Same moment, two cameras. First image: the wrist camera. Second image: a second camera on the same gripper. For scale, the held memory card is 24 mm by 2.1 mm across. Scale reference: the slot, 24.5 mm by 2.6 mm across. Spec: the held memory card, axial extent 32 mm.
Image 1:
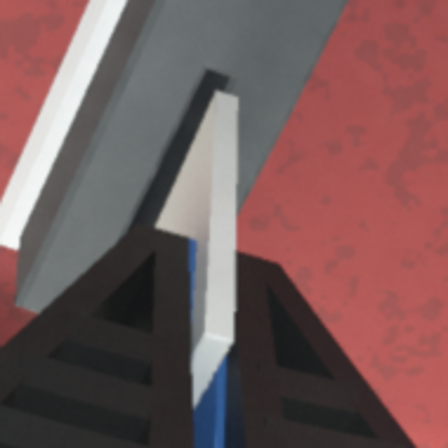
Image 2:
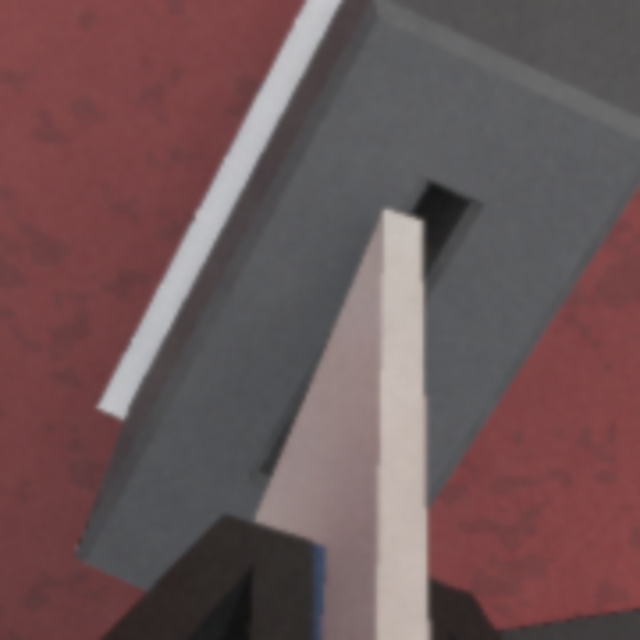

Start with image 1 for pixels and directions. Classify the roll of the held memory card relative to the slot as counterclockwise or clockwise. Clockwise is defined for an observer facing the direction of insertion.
Counterclockwise

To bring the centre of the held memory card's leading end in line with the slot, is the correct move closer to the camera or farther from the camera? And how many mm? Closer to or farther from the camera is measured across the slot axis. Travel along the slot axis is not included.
0 mm

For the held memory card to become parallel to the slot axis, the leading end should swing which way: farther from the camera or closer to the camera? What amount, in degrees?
6° farther

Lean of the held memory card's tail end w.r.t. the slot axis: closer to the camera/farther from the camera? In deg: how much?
6° farther

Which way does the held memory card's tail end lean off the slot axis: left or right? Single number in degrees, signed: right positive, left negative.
-8

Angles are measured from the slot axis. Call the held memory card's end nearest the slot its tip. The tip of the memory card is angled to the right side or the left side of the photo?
It is angled to the right side.

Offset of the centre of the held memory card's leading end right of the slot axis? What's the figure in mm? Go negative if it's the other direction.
1
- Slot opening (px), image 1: (169, 177)
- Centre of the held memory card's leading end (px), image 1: (184, 188)
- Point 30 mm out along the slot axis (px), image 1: (198, 367)
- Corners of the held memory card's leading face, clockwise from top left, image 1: (216, 89), (237, 96), (155, 275), (135, 269)
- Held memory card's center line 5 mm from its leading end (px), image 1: (181, 220)
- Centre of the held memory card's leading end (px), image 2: (327, 391)
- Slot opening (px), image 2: (358, 349)
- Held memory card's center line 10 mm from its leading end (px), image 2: (320, 514)
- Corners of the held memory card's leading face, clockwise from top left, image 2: (384, 206), (421, 219), (275, 562), (240, 551)
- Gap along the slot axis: 3 mm
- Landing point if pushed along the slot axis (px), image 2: (336, 353)
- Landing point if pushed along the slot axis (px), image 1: (181, 172)

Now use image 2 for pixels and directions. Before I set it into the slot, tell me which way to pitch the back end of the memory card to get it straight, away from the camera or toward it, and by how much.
Away from the camera by 8°
